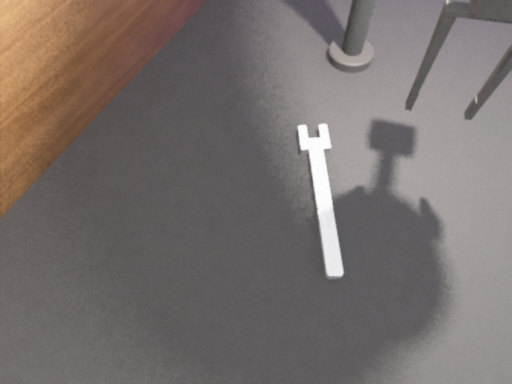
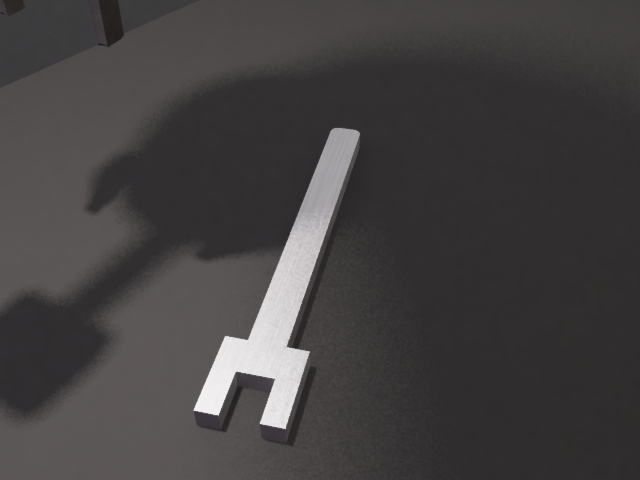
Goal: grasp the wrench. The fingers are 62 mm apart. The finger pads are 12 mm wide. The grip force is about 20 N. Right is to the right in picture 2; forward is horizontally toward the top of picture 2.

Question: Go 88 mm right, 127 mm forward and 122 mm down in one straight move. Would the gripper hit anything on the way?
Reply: No.
